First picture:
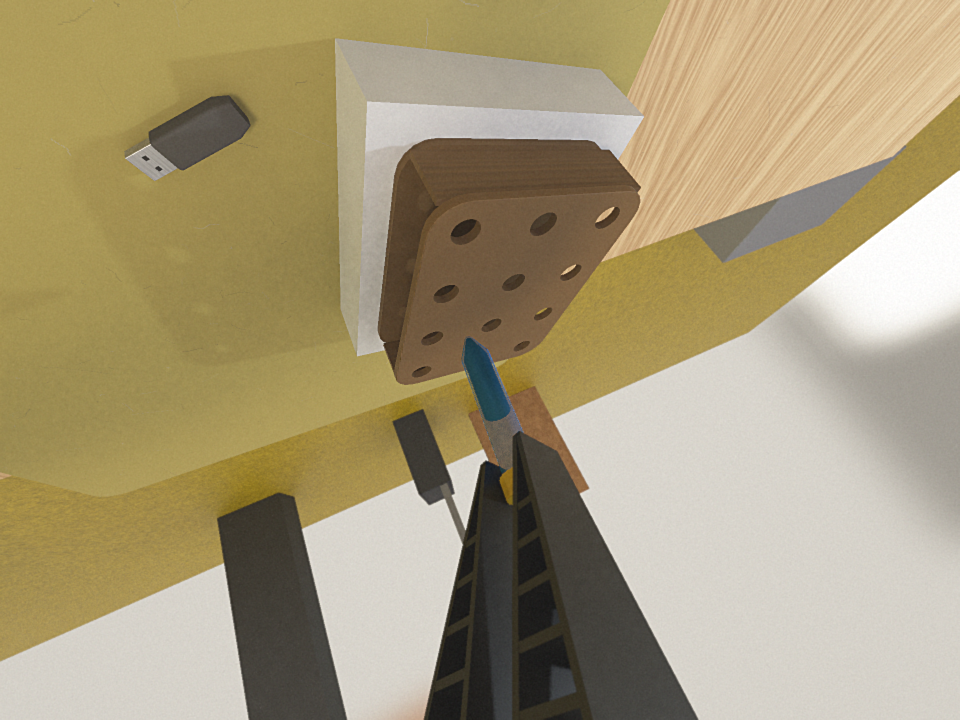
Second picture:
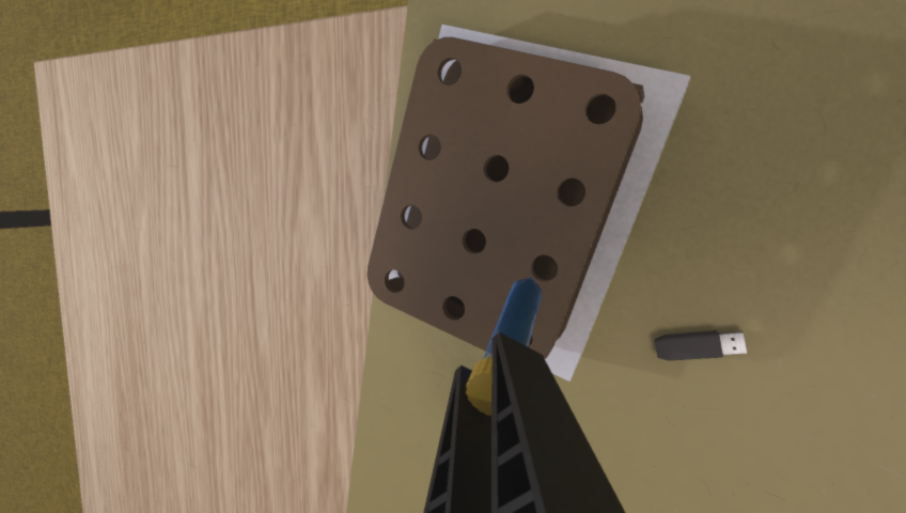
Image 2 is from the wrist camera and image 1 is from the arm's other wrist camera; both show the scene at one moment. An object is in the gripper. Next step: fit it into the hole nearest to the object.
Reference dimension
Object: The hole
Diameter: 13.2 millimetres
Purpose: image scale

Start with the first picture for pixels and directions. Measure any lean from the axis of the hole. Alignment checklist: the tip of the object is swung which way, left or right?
right
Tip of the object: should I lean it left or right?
Left.
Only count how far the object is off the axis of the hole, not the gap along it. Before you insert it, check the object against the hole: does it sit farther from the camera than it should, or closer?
Closer
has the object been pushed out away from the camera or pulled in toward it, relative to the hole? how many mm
pulled in toward the camera, 1.0 mm
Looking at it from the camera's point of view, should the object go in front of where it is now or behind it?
behind
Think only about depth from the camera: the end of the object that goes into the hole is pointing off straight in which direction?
Away from the camera
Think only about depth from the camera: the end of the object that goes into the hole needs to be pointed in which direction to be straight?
Toward the camera
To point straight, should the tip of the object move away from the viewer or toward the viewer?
toward
